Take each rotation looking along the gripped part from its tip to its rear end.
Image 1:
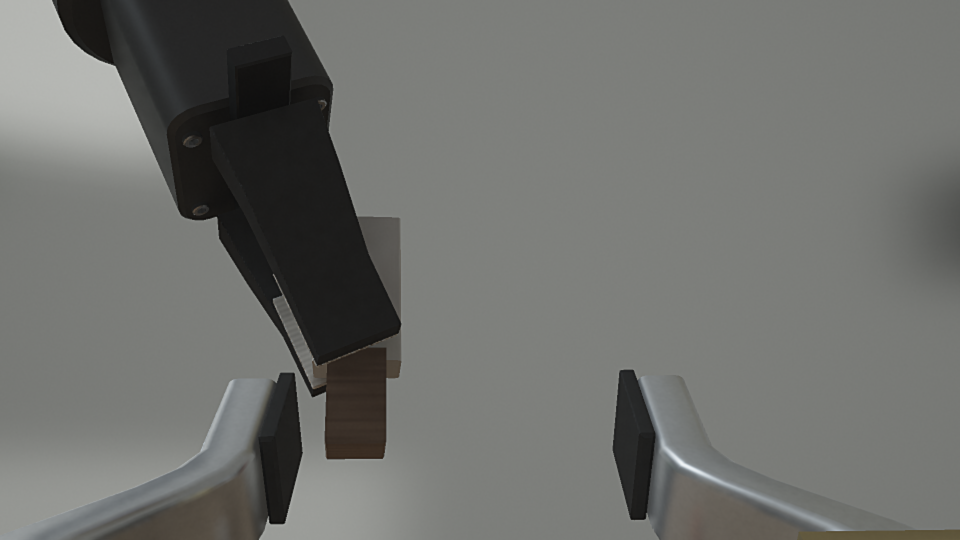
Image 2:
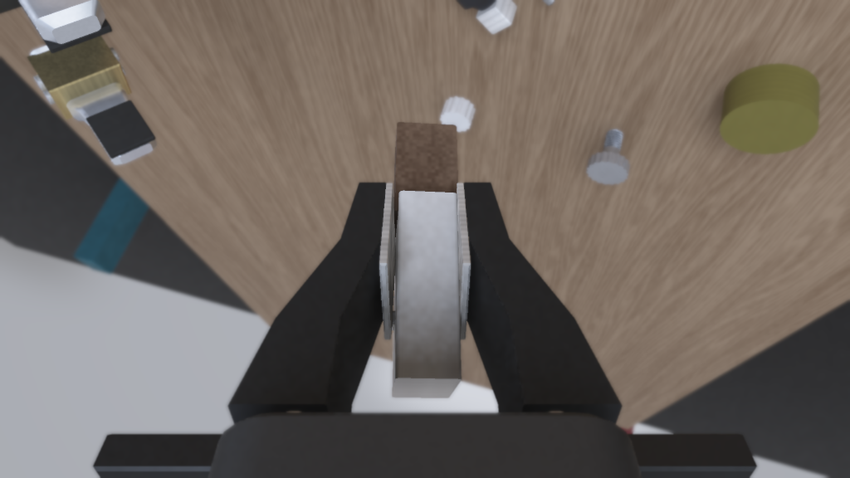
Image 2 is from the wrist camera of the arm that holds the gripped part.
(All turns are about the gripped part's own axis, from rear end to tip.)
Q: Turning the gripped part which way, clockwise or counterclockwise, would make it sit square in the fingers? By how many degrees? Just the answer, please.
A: 5° clockwise
